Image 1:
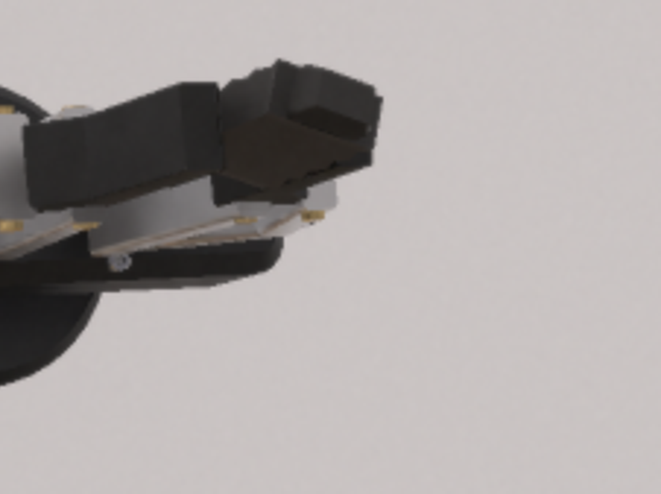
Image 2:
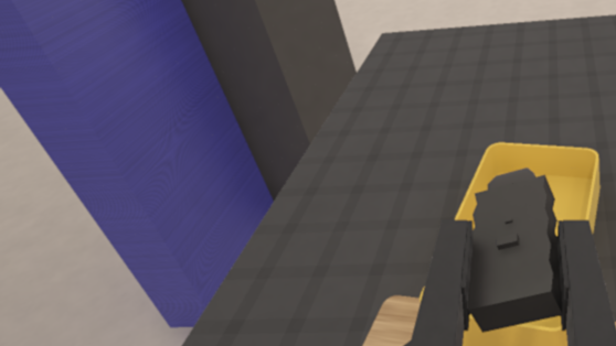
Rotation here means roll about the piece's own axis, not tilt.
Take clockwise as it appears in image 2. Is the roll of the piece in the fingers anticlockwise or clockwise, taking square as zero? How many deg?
Anticlockwise, 19.2 degrees
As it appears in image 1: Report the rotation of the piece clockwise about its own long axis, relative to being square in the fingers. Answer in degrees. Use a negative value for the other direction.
19.2
